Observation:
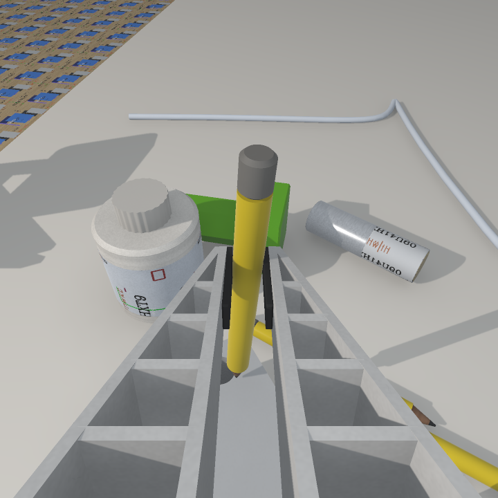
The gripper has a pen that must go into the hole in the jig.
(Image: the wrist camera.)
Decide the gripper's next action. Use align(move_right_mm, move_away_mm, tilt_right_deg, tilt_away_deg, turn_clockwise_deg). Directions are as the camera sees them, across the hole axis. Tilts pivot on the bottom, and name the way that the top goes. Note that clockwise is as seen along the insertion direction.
align(-6.1, 4.3, -4, 1, 0)
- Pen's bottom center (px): (236, 376)
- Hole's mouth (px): (220, 370)
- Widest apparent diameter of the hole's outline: 30 px
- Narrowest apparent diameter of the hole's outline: 27 px
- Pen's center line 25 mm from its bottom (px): (239, 342)
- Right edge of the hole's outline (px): (235, 368)
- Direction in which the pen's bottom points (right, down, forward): [-0.07, 0.69, 0.72]
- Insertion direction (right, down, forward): [0.00, 0.69, 0.72]
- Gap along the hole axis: 1.7 mm
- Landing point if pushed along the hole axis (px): (236, 378)
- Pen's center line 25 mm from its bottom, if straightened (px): (234, 342)
